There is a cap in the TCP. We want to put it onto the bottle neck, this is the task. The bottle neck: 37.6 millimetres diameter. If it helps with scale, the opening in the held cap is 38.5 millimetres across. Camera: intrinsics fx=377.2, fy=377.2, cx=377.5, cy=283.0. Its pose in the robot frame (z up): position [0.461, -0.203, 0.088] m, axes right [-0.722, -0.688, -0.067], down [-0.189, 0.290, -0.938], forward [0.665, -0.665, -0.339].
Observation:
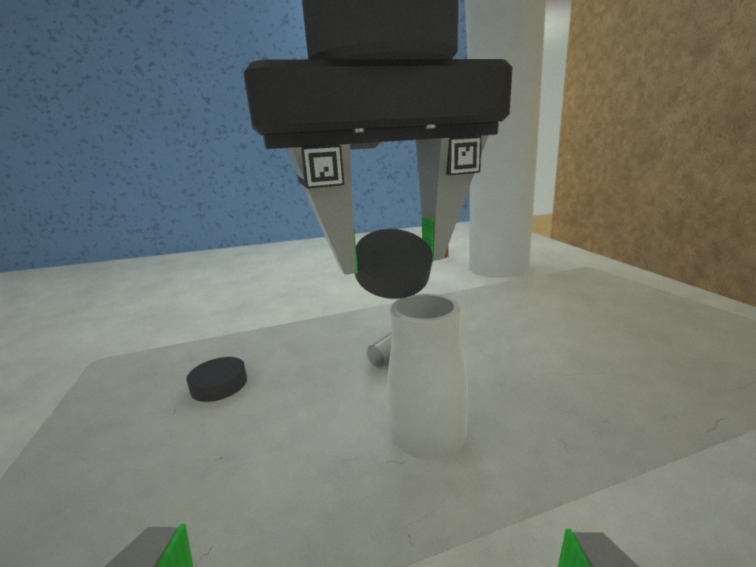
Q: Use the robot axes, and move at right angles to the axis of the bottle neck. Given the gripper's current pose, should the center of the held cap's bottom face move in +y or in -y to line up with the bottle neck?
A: -y
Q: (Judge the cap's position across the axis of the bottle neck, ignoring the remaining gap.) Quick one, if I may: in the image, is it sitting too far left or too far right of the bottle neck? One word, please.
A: left
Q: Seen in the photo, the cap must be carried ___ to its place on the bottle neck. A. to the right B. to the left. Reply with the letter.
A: A
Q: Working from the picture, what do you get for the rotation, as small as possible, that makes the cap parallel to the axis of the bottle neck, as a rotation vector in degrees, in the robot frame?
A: [15, 23, 0]
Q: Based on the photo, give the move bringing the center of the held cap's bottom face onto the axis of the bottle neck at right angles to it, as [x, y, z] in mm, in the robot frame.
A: [-19.6, -3.3, 0.0]
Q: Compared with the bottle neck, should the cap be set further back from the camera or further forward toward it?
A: Further forward
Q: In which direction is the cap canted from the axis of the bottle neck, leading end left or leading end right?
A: left
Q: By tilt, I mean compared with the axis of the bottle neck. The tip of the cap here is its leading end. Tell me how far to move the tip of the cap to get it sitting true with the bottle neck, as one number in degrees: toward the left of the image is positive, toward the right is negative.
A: -7.6°
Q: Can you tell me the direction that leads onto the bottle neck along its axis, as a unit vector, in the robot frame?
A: [0.00, 0.00, -1.00]
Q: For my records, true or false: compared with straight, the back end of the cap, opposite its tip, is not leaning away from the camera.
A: True
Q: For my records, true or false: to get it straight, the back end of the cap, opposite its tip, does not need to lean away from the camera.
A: False
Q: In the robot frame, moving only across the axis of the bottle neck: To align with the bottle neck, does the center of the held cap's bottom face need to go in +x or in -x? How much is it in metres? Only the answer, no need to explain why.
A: -x, 0.0196 m
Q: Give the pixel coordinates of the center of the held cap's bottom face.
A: (391, 270)
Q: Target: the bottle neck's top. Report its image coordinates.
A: (424, 306)
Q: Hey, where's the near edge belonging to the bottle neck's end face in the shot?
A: (427, 320)
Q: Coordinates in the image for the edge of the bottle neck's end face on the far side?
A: (423, 293)
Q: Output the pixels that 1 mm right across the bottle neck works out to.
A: 1.9
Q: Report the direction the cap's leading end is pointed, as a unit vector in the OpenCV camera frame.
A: [-0.04, 0.68, 0.73]
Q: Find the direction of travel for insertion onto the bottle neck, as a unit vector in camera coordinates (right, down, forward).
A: [0.07, 0.94, 0.34]
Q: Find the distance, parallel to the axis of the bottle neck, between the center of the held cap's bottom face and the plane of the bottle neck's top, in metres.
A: 0.0175 m
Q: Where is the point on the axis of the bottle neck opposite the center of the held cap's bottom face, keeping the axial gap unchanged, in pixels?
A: (424, 275)
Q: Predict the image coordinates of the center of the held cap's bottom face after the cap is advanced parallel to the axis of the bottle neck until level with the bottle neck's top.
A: (393, 300)
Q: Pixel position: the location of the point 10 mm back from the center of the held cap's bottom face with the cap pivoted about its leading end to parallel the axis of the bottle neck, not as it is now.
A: (390, 253)
